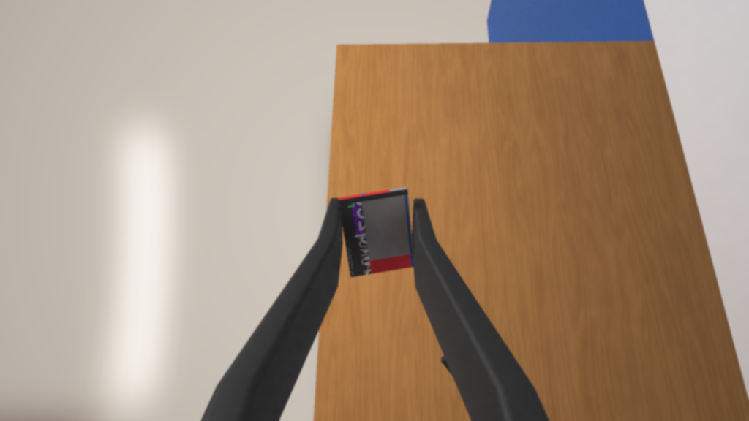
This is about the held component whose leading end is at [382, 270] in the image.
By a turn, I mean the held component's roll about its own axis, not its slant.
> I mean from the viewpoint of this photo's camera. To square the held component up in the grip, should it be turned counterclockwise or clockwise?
Clockwise
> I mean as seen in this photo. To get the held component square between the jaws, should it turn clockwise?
Yes
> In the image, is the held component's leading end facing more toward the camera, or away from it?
Away
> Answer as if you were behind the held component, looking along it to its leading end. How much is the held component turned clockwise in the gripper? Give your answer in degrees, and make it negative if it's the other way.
-8.2
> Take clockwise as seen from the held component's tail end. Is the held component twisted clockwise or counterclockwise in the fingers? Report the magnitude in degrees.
Counterclockwise, 8.2 degrees
